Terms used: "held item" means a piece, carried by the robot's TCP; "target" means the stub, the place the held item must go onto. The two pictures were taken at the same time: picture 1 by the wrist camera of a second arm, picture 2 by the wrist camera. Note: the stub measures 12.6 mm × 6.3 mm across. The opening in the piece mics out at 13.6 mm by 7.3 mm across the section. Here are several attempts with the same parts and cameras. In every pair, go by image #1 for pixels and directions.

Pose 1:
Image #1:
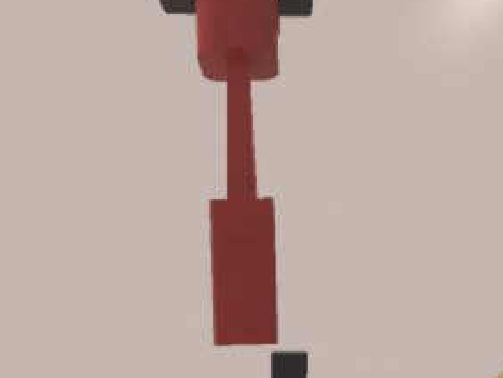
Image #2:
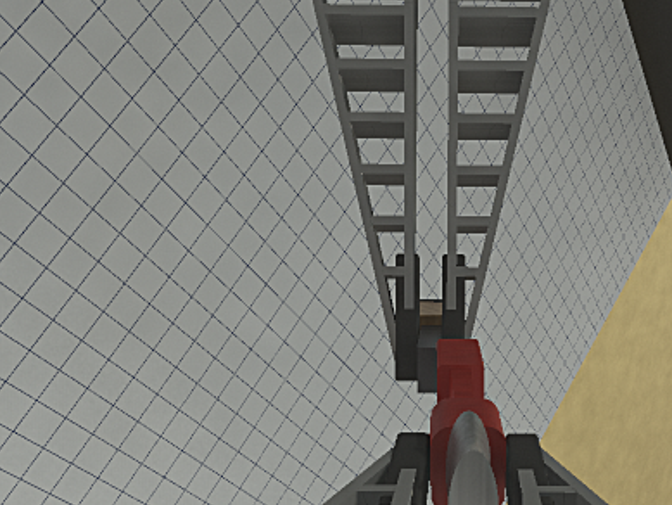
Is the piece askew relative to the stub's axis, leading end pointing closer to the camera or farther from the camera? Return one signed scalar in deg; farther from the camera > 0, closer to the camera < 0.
-1
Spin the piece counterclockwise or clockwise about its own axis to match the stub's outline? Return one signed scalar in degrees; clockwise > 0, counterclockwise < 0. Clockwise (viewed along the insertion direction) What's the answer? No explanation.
0
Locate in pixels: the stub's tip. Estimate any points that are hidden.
[289, 351]

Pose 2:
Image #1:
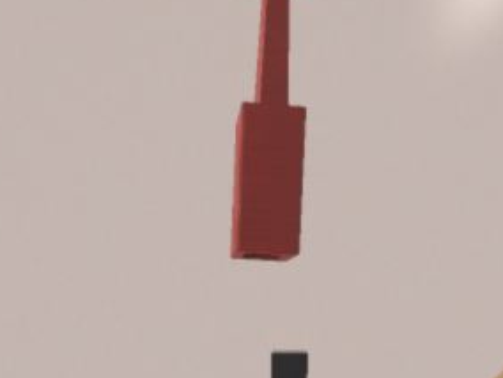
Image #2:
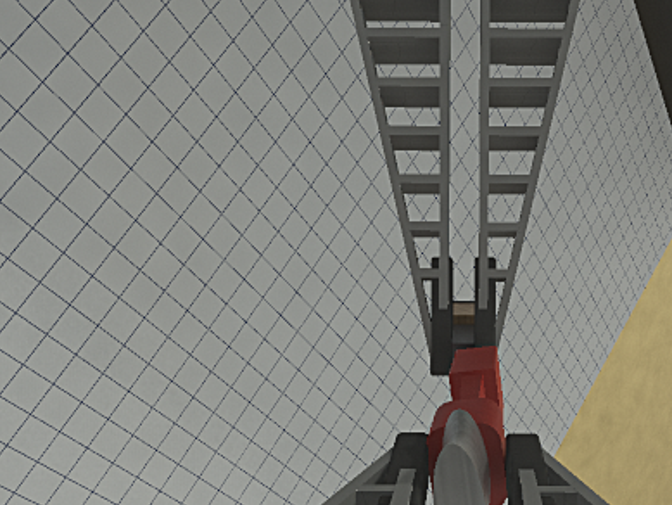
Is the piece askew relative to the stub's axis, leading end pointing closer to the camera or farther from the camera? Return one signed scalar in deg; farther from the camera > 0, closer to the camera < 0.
0
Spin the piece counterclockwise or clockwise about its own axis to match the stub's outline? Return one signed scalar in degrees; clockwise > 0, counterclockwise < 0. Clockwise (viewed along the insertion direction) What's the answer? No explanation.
7
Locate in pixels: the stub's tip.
[289, 351]
